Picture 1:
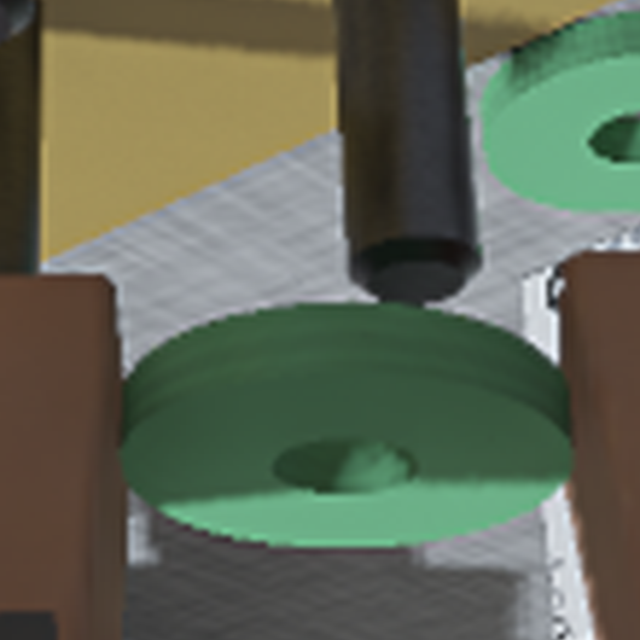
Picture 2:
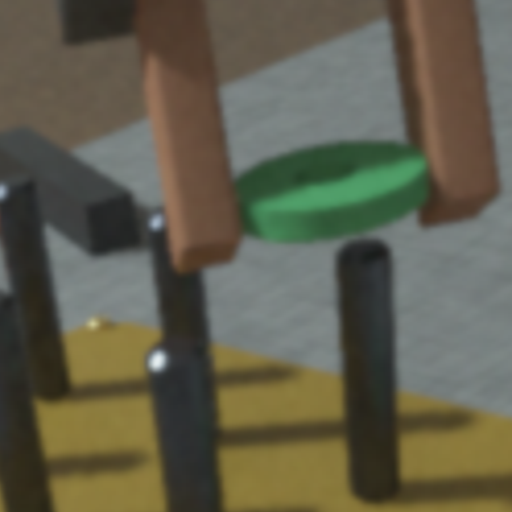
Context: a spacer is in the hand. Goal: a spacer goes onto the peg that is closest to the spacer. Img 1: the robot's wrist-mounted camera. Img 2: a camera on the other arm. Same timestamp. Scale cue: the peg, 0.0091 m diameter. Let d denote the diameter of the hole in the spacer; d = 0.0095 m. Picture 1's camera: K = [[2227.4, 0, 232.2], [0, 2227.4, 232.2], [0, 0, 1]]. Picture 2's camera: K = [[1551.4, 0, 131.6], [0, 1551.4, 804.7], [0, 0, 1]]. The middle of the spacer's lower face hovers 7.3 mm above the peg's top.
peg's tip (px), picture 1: (415, 284)
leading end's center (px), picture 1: (344, 399)
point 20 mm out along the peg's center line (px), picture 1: (436, 570)
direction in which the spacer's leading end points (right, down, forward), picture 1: [0.01, -0.88, 0.48]
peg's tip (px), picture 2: (362, 244)
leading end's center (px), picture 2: (329, 206)
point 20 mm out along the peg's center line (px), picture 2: (356, 108)
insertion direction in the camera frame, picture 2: [0.14, 0.78, 0.62]
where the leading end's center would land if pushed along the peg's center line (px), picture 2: (332, 254)
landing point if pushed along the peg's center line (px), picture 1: (339, 299)
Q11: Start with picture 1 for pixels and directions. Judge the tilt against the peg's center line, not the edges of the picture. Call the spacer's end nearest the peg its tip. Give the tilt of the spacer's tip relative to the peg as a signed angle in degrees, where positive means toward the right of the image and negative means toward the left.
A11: +2°
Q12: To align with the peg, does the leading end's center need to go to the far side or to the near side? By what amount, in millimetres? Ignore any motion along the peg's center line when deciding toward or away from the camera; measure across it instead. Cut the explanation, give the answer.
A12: near side, 2 mm
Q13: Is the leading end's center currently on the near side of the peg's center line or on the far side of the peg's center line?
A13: far side
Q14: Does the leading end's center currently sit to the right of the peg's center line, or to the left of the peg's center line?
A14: left
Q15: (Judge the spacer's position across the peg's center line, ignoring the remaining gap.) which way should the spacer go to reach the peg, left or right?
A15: right
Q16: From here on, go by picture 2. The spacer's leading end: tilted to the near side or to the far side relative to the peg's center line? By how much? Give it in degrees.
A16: far side, 1°
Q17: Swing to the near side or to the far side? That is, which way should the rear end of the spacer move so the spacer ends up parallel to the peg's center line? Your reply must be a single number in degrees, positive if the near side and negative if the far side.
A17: -1
